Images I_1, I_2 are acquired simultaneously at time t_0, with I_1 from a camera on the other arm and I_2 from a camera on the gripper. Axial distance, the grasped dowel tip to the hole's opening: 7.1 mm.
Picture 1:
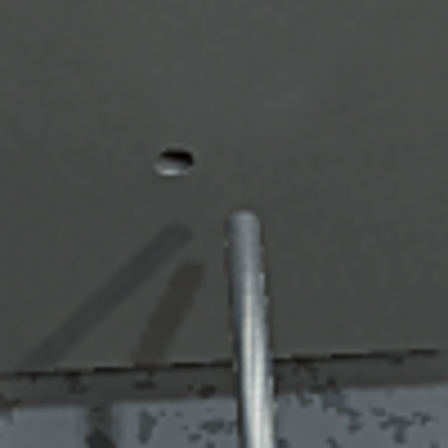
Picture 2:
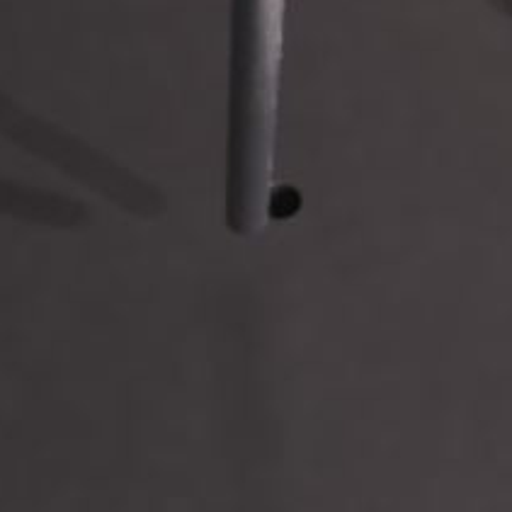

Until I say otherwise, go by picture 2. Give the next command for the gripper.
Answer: Swing the grasped dowel's rear end 3° left, pivoting on its tip. Move the grasped dowel 3.4 mm right and 7.4 mm farther from the camera. Then push it straight in.
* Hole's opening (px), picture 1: (174, 162)
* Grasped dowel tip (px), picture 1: (241, 223)
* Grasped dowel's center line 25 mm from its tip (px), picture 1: (254, 396)
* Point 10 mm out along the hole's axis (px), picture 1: (179, 229)
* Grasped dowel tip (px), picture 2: (246, 218)
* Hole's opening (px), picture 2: (279, 200)
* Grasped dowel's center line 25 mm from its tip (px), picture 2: (256, 26)
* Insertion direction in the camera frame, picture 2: [0.00, 0.40, 0.92]
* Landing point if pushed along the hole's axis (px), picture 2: (247, 259)
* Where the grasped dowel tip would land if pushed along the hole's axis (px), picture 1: (236, 176)
